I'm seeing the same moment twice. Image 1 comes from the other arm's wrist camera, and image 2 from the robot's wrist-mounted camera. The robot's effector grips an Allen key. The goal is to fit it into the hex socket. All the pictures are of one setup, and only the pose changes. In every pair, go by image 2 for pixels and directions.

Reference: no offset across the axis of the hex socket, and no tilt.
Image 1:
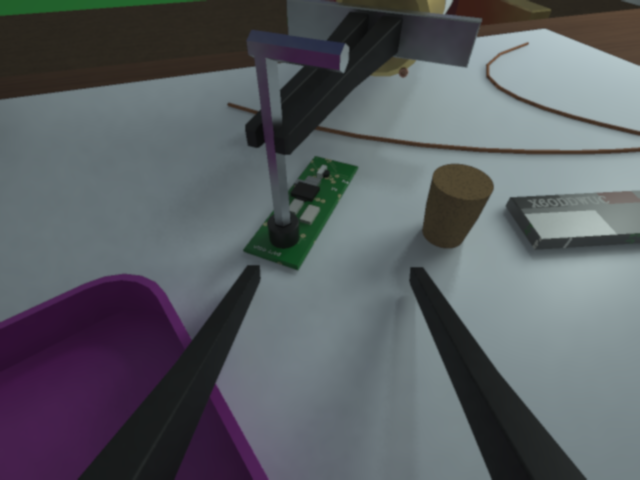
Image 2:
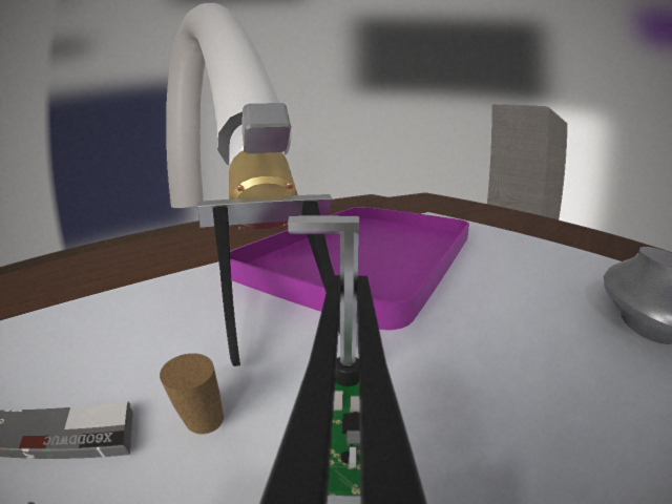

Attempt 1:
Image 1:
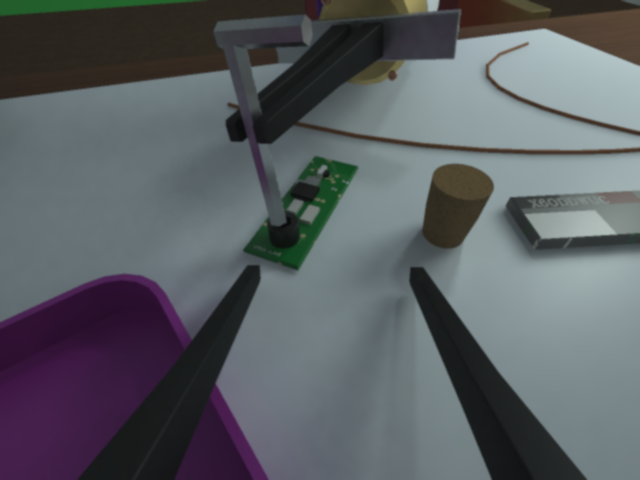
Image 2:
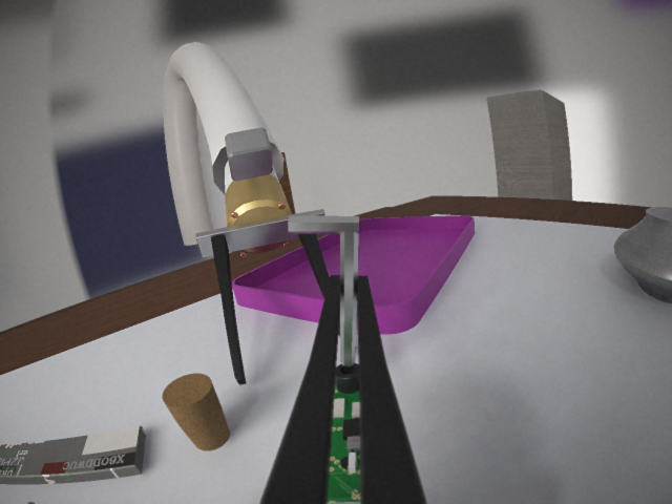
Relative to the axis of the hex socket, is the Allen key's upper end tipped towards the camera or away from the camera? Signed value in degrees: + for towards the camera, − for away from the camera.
4
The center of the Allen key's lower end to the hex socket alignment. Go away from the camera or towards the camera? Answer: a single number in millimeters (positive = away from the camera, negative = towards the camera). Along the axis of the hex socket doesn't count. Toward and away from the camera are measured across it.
-2
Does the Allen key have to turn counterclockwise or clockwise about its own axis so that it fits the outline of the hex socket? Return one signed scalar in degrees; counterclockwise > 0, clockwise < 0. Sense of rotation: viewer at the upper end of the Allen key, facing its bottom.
-1
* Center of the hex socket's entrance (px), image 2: (347, 369)
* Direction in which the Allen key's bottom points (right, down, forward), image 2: [0.01, 0.94, 0.33]
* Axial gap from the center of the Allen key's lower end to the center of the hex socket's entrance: 2 mm
